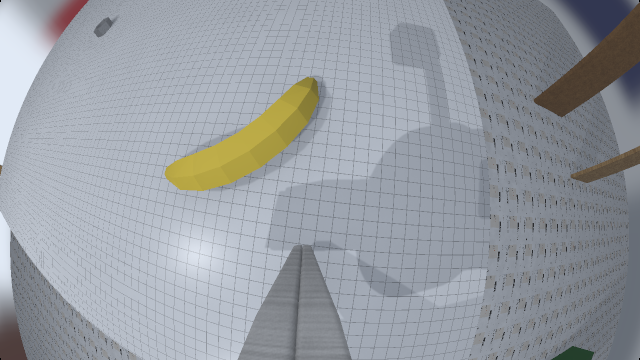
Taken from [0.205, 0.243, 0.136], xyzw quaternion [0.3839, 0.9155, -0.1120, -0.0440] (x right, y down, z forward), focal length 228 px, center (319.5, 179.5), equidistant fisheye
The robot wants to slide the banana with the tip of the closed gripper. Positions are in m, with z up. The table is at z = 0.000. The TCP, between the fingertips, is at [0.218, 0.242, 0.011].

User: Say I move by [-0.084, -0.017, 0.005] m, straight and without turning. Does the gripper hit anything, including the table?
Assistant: No.

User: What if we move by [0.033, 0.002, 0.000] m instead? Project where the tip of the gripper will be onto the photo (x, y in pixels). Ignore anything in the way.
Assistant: [263, 290]

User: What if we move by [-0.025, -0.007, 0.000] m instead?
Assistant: [325, 207]

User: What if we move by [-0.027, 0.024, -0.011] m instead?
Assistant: [364, 243]
